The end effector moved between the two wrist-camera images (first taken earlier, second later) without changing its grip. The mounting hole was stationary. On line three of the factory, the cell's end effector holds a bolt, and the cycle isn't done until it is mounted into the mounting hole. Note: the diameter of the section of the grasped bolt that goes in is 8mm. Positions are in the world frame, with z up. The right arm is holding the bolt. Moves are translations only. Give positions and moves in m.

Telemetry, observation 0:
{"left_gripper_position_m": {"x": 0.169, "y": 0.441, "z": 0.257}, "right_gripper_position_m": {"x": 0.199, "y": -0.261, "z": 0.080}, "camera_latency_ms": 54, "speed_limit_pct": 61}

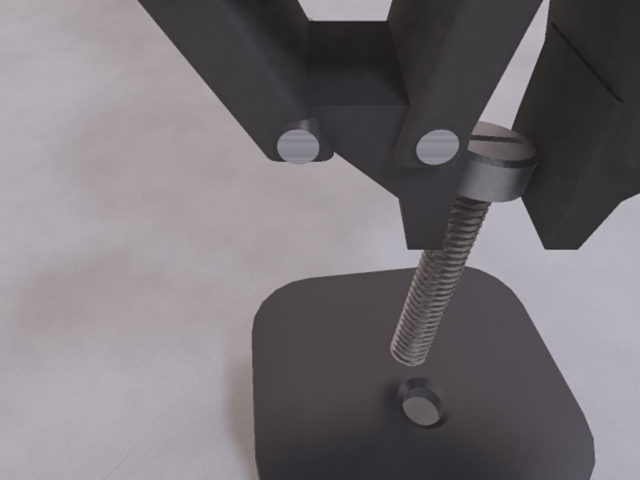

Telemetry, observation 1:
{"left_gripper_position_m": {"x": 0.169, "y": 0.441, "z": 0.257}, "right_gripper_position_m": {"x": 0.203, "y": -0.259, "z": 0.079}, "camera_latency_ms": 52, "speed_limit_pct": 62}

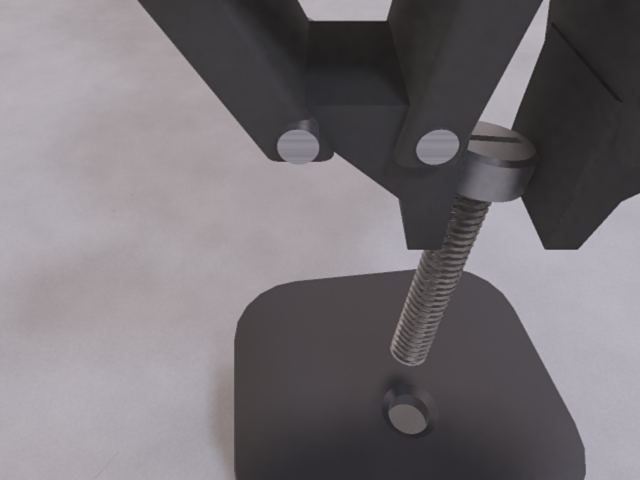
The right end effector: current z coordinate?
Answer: 0.079
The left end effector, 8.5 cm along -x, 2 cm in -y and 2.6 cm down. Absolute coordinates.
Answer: {"x": 0.084, "y": 0.421, "z": 0.231}
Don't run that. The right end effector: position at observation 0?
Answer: {"x": 0.199, "y": -0.261, "z": 0.080}
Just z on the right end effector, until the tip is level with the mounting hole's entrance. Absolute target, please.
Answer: {"x": 0.203, "y": -0.259, "z": 0.071}
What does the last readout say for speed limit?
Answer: 62%
